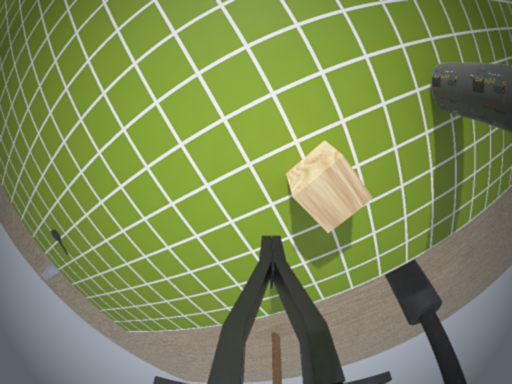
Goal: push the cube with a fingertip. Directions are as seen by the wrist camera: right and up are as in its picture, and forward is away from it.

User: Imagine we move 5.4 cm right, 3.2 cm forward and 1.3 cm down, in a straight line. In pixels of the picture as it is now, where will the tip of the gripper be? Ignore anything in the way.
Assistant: (319, 248)

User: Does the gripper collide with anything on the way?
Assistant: No

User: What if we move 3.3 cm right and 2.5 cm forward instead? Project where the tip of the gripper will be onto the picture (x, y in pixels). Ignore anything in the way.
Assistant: (302, 238)

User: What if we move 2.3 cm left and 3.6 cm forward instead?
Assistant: (245, 236)
